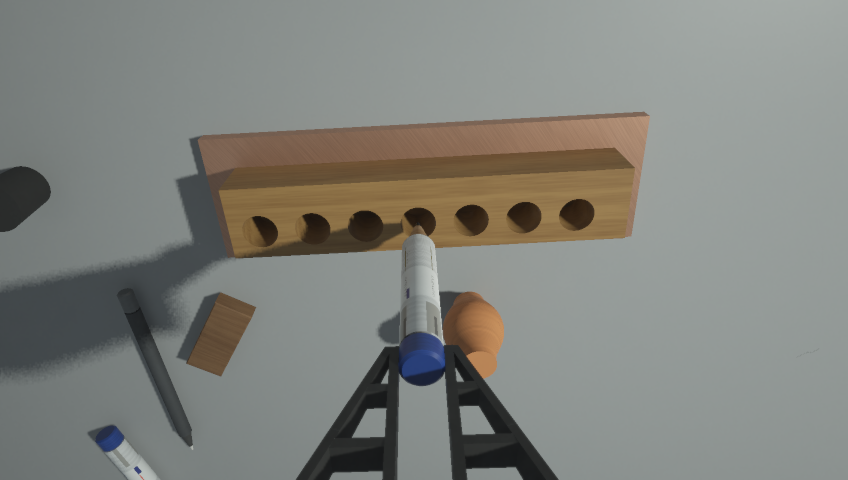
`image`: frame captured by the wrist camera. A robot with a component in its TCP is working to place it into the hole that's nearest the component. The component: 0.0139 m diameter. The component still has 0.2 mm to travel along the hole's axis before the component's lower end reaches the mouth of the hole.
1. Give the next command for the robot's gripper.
It's lined up and straight, so slide it straight in.
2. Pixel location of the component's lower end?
(417, 223)
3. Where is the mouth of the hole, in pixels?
(418, 223)
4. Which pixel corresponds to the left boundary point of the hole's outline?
(400, 224)
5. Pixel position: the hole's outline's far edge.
(418, 239)
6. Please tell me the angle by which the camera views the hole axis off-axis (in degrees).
27 deg
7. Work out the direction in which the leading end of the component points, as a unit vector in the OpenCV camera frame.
[-0.02, -0.46, 0.89]
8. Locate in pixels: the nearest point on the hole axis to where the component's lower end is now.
(418, 223)
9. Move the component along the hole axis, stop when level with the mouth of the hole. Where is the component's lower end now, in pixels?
(417, 223)
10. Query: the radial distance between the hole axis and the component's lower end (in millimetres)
0 mm
